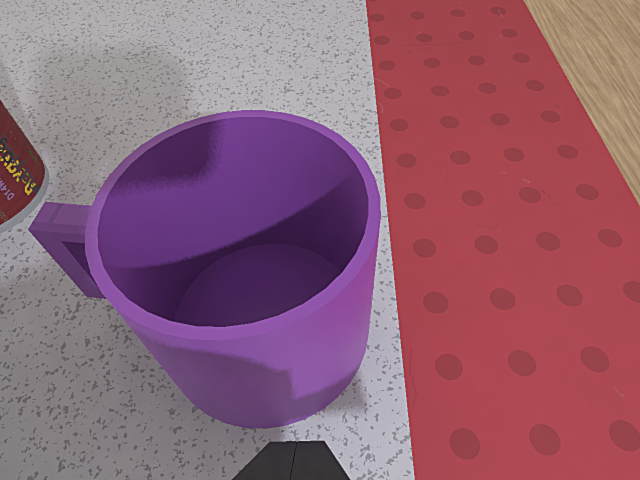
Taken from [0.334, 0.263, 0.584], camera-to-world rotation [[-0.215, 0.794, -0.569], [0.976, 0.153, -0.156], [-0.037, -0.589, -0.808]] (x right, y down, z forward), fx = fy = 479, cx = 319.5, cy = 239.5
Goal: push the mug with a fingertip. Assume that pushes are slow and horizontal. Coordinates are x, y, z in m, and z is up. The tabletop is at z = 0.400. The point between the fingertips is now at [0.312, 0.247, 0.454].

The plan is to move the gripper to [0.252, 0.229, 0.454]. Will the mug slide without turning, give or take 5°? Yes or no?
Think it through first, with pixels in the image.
The push goes from [298, 463] to [286, 258].
In the image, it goes mostly up.
The center of mass is at [241, 283]. Projected to the push's height, it's at [230, 249].
The push's line passes right of the center of mass.
Pushing up, right of the center of mass, turns it counterclockwise.
Answer: No

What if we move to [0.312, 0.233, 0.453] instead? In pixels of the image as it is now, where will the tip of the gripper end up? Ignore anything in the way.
[244, 451]
